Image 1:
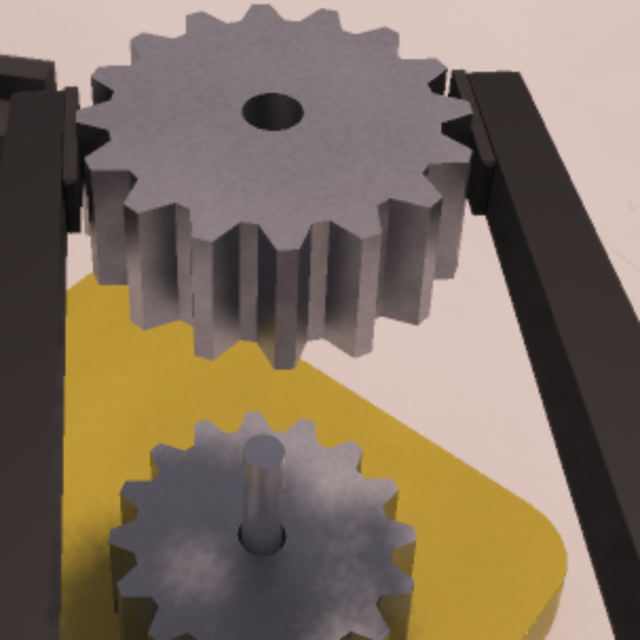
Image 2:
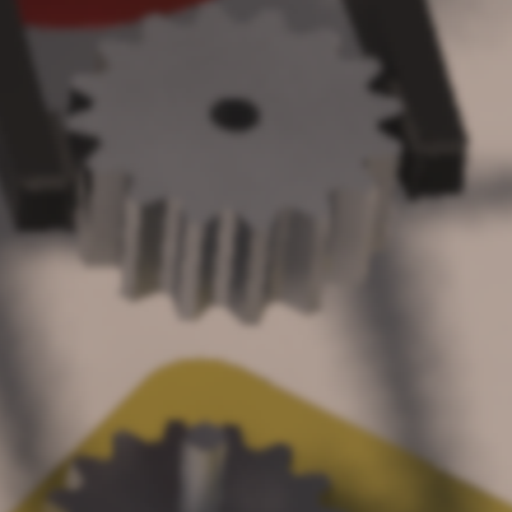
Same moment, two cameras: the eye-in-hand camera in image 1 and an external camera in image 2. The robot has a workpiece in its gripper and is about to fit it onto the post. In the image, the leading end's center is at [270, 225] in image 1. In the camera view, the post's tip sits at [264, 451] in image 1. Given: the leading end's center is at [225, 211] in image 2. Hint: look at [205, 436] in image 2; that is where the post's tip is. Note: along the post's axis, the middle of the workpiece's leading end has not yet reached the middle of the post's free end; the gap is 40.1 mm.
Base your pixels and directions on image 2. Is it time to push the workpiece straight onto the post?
Yes. It's lined up and straight, so push it straight on.
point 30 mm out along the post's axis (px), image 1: [268, 286]
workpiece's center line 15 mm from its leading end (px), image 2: [234, 122]
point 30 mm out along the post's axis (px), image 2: [221, 272]
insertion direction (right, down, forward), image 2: [-0.02, 0.66, 0.75]
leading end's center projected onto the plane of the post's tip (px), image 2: [204, 434]
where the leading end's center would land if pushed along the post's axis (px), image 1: [264, 454]
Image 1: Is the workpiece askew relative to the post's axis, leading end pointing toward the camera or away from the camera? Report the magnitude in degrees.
0°
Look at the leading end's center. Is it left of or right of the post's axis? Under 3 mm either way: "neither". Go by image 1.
neither
